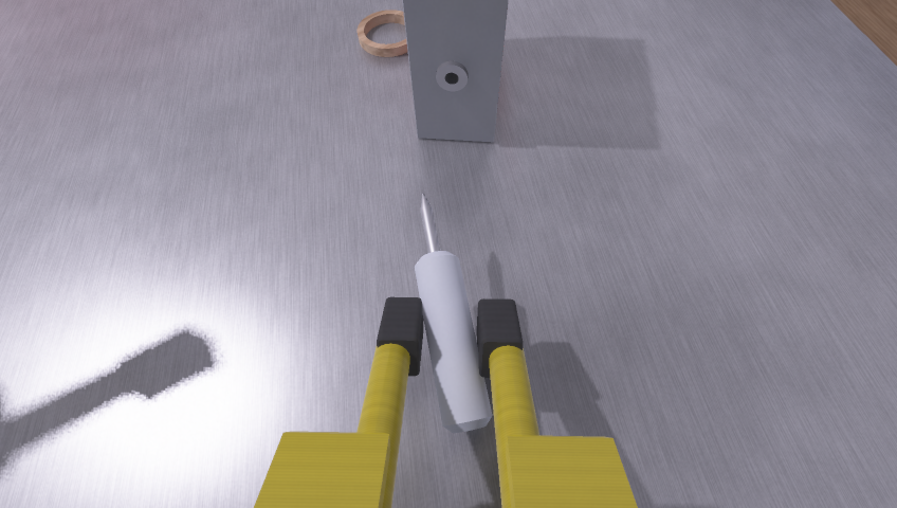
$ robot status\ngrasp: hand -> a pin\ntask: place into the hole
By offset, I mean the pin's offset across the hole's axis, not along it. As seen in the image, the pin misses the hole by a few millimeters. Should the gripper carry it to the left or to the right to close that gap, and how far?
To the right, 3.7 mm

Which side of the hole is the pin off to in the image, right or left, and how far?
Left, 3.7 mm

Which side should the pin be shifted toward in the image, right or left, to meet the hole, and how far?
Right, 3.7 mm

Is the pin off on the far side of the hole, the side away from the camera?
Yes

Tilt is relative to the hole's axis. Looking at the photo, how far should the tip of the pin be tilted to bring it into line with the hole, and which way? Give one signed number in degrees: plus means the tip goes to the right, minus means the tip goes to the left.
17°

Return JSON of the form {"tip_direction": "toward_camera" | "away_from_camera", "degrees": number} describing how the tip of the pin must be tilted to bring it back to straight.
{"tip_direction": "away_from_camera", "degrees": 9}

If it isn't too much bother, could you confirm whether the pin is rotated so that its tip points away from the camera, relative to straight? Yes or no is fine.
No

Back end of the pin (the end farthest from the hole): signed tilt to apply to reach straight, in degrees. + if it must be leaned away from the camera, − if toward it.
-9°
